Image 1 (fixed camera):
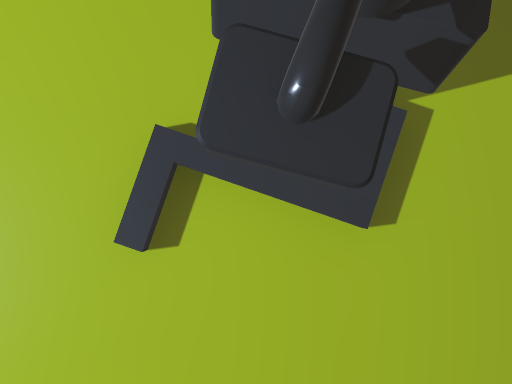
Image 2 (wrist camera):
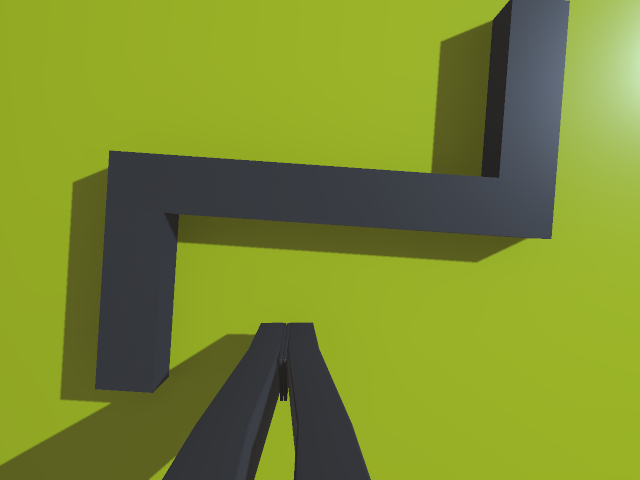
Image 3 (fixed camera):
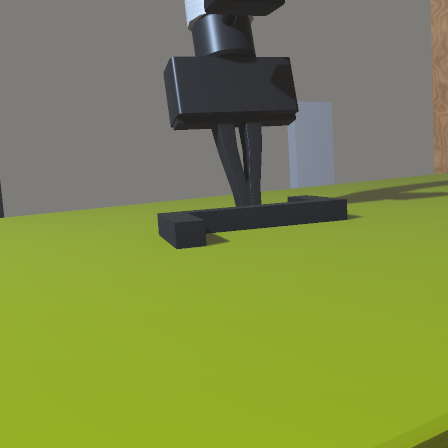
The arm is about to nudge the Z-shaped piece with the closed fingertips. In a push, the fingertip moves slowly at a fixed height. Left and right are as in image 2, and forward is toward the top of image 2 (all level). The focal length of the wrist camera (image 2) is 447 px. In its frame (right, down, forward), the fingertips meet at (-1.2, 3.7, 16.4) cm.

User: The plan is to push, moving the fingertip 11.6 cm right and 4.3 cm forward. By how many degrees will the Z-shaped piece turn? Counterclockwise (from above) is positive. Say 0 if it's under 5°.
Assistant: 0
